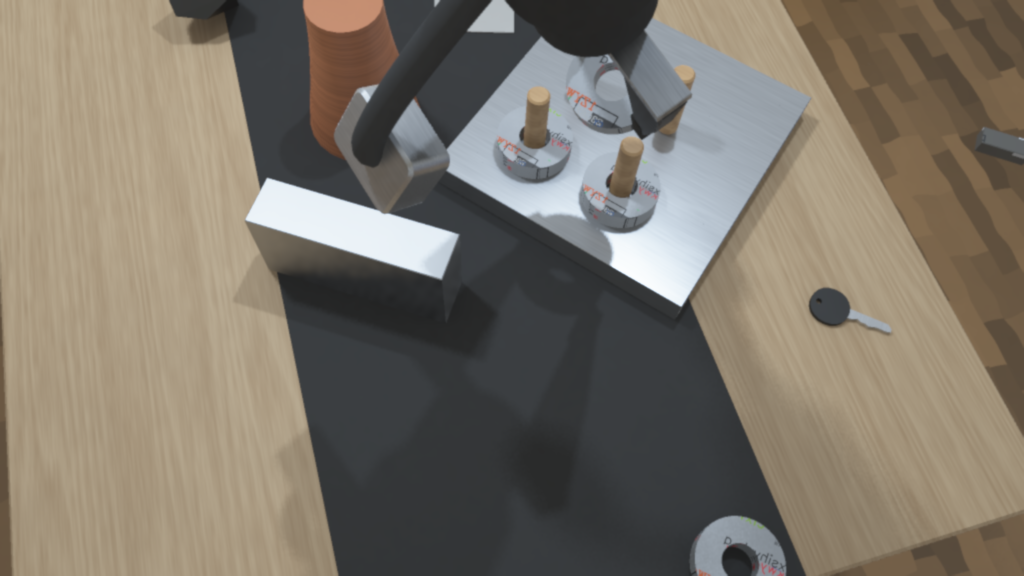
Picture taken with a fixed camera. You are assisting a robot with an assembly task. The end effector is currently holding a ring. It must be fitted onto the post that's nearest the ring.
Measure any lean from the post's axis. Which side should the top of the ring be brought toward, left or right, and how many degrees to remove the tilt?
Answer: Right, 7.1°
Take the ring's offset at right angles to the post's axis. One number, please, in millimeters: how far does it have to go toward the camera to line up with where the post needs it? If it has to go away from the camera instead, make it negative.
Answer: -5.5 mm
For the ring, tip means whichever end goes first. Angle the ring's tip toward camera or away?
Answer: toward
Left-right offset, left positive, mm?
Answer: 18.1 mm
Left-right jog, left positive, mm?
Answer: -18.1 mm
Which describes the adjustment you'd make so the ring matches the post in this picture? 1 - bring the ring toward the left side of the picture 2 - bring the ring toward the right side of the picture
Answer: 2
